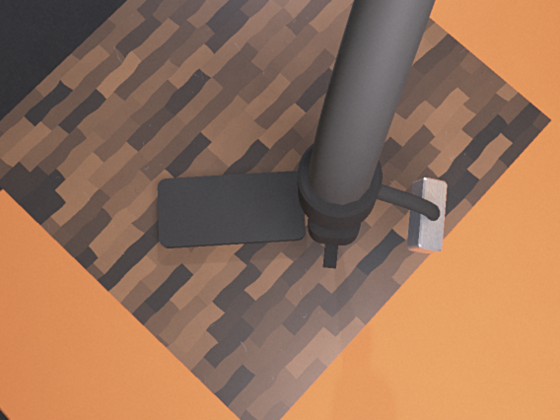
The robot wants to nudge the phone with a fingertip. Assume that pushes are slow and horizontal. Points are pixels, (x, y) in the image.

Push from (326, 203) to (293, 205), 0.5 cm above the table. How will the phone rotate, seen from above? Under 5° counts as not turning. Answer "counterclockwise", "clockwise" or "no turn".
no turn

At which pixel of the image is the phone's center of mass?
(231, 209)

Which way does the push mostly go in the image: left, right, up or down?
left
